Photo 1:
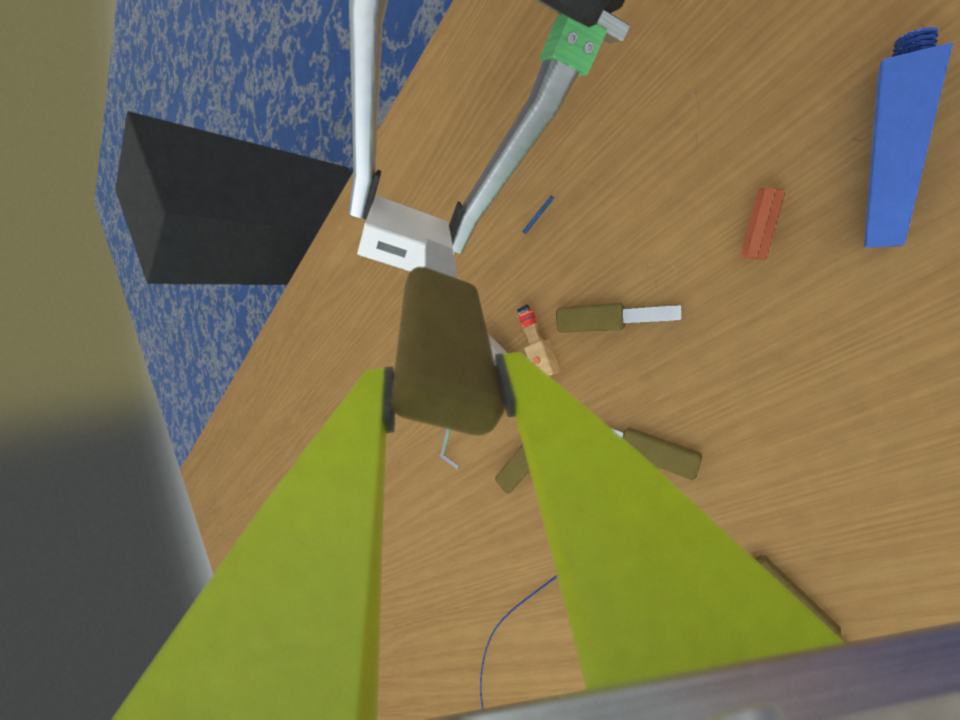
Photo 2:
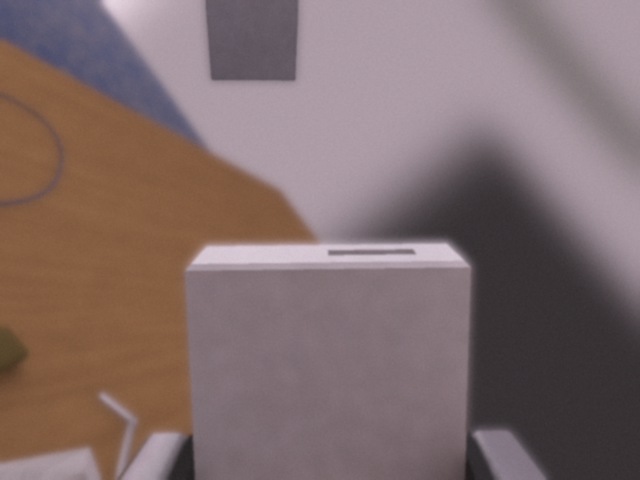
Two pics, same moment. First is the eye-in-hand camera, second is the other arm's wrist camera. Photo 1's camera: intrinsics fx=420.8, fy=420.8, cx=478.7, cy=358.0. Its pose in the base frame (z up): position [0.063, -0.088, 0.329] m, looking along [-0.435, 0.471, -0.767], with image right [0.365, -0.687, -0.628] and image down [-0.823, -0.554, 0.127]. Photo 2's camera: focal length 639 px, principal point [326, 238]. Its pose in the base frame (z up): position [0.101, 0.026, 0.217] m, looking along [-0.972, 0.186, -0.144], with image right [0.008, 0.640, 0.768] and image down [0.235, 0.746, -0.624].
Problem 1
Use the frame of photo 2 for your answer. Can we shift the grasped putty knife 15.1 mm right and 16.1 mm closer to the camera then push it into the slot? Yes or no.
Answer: No. That move goes the wrong way. Move the grasped putty knife 15.1 mm right and 16.1 mm farther from the camera. Then push it straight in.
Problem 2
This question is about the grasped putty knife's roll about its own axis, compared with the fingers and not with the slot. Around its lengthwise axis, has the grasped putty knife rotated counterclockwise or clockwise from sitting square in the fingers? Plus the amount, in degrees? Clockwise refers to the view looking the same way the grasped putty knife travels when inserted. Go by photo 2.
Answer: Clockwise, 27°
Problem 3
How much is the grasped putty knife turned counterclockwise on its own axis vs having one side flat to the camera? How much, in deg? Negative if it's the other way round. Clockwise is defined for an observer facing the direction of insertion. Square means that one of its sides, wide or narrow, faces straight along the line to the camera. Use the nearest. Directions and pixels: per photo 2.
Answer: -7
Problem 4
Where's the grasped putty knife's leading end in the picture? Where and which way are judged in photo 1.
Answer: [438, 244]
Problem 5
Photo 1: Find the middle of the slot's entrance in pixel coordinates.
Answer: [391, 249]
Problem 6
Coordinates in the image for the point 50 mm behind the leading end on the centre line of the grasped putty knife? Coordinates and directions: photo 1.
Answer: [442, 301]
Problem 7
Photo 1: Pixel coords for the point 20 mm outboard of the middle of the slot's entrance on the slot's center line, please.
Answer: [388, 266]
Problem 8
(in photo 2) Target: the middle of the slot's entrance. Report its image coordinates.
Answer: [371, 252]
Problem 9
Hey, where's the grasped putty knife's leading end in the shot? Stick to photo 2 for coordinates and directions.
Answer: [253, 80]
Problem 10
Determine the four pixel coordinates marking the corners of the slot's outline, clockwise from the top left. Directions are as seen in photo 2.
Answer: [327, 250], [412, 249], [416, 254], [328, 255]
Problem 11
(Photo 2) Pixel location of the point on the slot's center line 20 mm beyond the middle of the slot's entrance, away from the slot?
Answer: [371, 114]
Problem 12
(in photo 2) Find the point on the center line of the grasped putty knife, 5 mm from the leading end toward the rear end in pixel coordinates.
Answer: [252, 36]
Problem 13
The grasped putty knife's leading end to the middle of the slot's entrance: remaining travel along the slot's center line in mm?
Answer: 23.9 mm
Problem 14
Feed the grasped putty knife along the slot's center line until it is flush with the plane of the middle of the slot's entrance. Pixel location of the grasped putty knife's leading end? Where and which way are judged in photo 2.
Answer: [259, 280]
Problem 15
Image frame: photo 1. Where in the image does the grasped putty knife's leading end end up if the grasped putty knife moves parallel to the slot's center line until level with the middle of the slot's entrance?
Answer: [436, 226]
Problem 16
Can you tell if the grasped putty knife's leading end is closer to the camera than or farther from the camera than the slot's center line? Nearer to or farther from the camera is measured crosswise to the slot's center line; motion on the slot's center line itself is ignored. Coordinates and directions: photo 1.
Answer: Closer
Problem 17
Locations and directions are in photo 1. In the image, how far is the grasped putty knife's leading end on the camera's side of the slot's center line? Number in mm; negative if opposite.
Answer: 11.8
